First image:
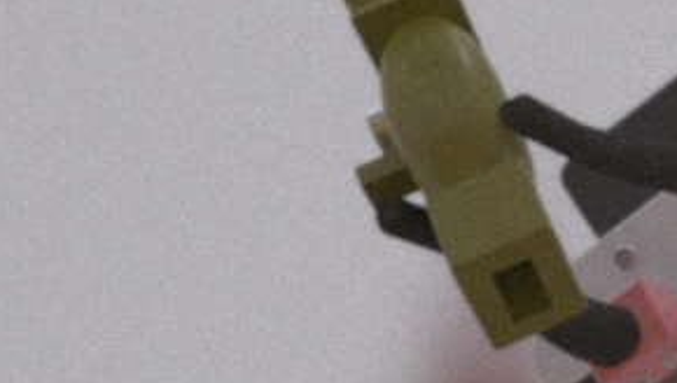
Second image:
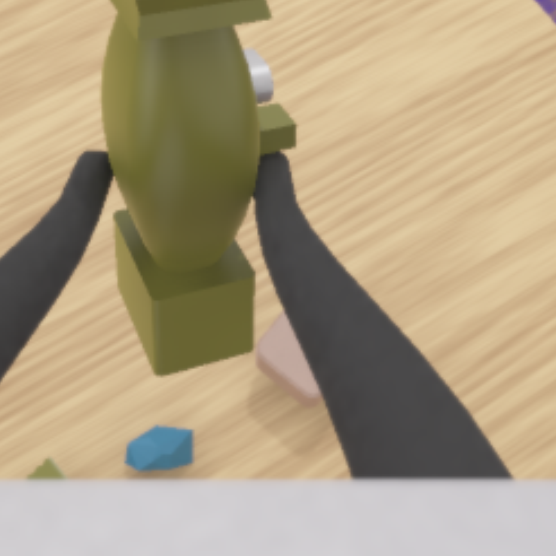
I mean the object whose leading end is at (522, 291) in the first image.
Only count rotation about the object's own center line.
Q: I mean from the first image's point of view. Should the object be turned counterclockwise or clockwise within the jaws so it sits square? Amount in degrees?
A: counterclockwise, 21°
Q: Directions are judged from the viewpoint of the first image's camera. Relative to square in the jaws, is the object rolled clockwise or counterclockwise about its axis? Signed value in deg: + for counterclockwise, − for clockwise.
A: -21
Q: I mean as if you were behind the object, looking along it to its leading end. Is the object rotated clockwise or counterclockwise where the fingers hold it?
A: counterclockwise
